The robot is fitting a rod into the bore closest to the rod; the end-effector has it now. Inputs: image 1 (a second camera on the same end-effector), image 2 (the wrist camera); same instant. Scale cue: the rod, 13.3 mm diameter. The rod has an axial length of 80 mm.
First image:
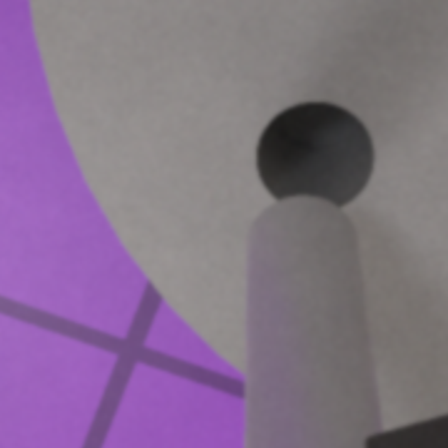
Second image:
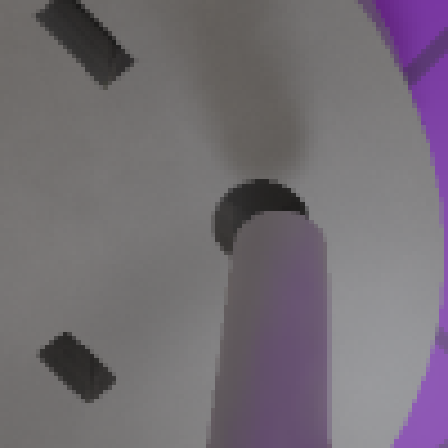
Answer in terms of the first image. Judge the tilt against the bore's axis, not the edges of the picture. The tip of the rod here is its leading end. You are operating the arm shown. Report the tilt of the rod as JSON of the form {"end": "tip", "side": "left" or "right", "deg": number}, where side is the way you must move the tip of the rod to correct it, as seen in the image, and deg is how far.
{"end": "tip", "side": "right", "deg": 2}
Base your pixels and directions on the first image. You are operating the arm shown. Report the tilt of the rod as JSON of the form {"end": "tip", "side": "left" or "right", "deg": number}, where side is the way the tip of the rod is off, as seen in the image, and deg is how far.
{"end": "tip", "side": "left", "deg": 2}
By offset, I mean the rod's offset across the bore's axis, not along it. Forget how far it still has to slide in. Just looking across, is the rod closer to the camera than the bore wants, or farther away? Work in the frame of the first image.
farther away
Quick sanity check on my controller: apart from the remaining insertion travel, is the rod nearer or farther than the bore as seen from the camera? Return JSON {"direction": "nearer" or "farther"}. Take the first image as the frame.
{"direction": "farther"}
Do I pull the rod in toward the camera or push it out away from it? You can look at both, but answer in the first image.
Pull it in toward the camera, 4 mm.
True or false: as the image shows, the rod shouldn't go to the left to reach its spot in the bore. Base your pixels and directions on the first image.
True
